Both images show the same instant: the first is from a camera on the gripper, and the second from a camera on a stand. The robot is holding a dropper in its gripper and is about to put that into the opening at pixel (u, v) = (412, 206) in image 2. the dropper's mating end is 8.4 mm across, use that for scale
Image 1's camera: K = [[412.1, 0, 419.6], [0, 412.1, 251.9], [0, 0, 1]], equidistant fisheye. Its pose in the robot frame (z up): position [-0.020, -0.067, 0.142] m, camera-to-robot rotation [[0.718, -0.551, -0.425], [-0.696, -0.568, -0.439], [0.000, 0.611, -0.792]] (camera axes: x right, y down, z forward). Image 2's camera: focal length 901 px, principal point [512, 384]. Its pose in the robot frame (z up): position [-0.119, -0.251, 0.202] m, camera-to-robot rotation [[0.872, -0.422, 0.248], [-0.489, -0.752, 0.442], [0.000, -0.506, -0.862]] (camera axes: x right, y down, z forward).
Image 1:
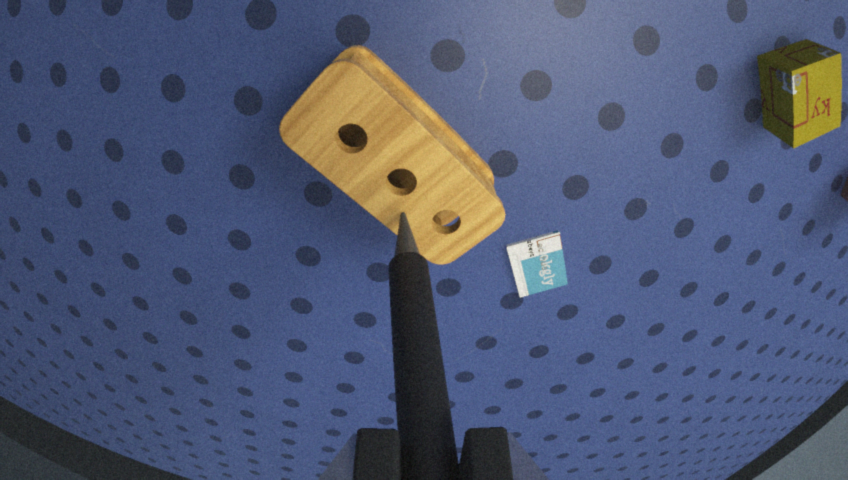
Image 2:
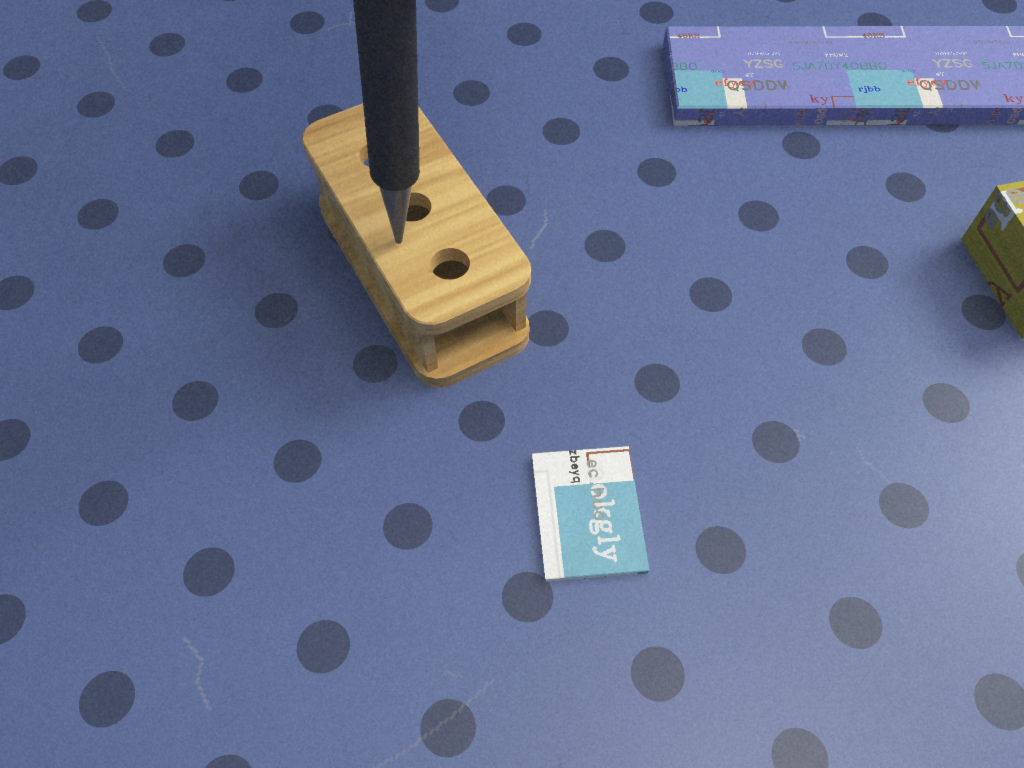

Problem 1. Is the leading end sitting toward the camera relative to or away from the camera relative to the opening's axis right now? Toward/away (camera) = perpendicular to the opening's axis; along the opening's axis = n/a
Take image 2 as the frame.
toward
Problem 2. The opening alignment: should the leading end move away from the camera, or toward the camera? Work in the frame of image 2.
away
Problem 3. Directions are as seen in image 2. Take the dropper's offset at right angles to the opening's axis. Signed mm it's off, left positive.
5 mm
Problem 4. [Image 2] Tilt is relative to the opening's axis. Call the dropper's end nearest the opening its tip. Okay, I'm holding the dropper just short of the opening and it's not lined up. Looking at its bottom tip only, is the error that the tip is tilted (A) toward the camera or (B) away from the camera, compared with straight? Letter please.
B
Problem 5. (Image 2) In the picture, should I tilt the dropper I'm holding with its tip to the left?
No
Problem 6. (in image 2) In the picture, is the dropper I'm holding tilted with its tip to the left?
Yes
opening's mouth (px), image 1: [401, 182]
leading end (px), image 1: [403, 214]
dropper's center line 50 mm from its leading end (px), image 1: [415, 337]
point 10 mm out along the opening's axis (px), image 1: [400, 198]
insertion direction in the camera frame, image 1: [0.00, -0.61, 0.79]
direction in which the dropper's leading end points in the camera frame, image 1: [-0.09, -0.64, 0.77]
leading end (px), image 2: [398, 241]
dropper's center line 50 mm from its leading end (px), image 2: [389, 88]
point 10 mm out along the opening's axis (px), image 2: [408, 178]
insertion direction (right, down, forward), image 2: [0.00, 0.51, 0.86]
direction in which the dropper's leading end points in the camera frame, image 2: [-0.08, 0.45, 0.89]
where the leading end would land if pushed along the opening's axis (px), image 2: [398, 241]
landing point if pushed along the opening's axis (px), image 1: [403, 213]
